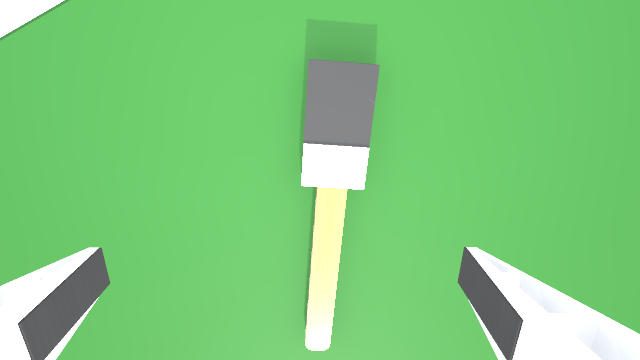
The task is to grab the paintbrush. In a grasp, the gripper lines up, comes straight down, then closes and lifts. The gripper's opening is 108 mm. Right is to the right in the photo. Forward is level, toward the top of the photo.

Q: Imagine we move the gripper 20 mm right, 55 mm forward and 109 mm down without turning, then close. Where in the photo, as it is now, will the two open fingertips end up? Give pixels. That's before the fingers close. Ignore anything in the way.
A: [234, 62] and [431, 64]

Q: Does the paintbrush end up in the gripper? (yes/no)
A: yes
